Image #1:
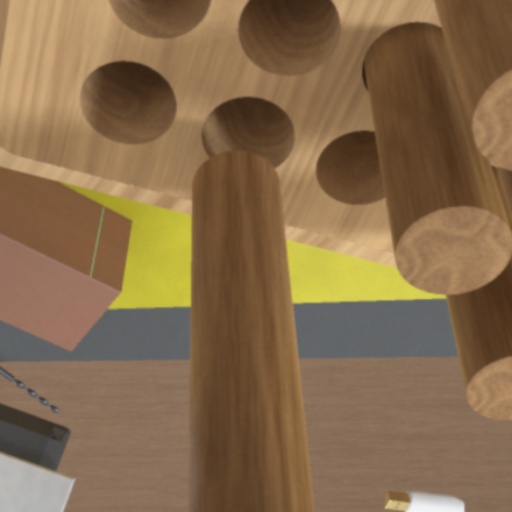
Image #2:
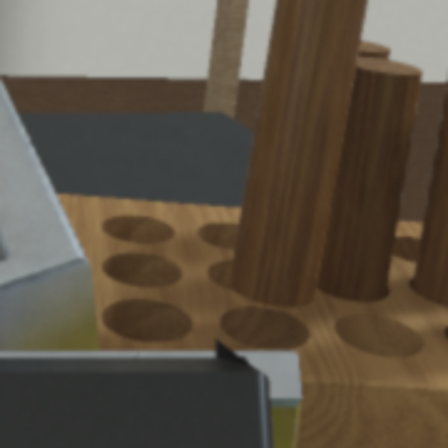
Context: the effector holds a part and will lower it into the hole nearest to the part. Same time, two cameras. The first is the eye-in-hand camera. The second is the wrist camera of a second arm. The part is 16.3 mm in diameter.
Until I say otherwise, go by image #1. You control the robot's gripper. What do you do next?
Swing the part's back end 2.5° left, pivoting on its leading end. Shift the part 2.0 mm right and 4.1 mm towards the camera. Then guide it straight in.
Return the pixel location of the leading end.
x=236, y=187
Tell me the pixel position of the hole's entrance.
x=248, y=137
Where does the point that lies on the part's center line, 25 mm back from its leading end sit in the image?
x=240, y=278
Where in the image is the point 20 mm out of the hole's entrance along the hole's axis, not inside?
x=247, y=203
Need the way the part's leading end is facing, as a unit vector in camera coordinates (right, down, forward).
[-0.04, -0.69, 0.72]
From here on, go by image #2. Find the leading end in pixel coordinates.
x=271, y=288
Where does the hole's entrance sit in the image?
x=264, y=327
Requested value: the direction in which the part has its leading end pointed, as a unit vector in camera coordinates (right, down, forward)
[-0.15, 0.98, 0.15]
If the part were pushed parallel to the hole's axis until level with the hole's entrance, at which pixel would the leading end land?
x=264, y=338
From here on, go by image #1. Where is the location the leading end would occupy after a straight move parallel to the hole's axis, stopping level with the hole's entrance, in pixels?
x=237, y=155
